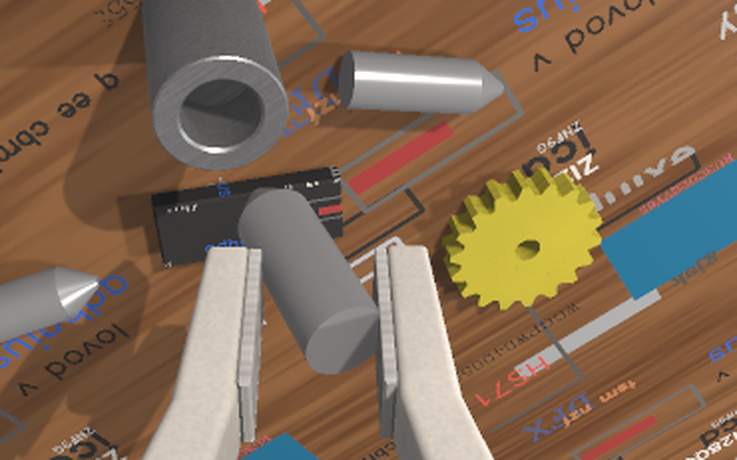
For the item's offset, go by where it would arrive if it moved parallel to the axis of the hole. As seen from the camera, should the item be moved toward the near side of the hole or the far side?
near
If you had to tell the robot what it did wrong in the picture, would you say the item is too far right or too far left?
I'd say it's too far right.
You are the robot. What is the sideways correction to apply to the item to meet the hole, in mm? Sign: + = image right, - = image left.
-3.3 mm
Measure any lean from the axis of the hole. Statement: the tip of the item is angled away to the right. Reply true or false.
false
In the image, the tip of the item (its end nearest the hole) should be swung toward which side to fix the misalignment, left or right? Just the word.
right
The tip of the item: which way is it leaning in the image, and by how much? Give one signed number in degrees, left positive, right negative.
12°
